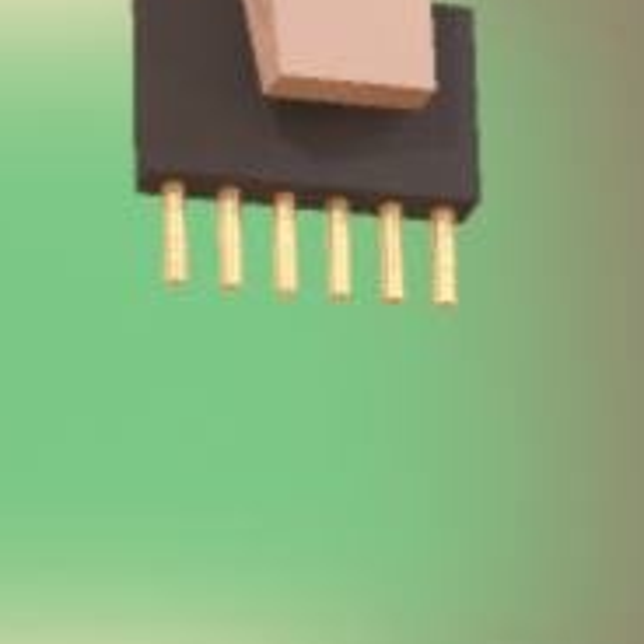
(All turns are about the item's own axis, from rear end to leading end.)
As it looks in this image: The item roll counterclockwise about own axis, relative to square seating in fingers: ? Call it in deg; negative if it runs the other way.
8.7
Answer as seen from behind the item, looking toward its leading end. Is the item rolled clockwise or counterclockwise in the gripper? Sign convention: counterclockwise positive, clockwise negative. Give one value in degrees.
-8.7
